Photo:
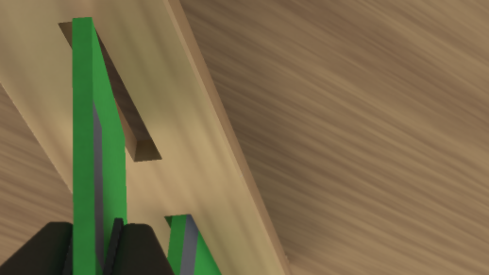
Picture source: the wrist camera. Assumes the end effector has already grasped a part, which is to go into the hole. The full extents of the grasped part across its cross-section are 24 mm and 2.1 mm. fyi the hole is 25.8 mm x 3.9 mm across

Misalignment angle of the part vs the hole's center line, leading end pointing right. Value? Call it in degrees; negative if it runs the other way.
-9

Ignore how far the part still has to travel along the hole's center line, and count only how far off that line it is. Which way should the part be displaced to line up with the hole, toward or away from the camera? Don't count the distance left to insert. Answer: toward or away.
away

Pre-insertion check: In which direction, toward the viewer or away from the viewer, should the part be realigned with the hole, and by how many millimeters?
Away from the viewer, 4.1 mm

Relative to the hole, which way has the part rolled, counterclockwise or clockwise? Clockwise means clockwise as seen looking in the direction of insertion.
Clockwise

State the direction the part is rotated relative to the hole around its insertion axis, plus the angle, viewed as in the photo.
clockwise, 11°

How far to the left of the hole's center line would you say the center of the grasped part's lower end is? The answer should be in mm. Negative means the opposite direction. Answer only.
1.8

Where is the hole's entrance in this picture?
(113, 96)

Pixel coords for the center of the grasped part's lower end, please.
(100, 81)

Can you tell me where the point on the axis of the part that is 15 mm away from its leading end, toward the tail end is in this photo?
(102, 191)

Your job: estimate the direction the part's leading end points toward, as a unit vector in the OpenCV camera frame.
[-0.11, -0.89, 0.45]

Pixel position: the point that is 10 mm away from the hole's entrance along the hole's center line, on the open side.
(102, 161)

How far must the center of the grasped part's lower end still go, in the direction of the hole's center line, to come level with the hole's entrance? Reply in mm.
1.5 mm

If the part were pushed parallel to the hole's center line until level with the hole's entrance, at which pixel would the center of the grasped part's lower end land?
(102, 71)

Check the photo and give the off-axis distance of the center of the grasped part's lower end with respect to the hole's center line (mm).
4.5
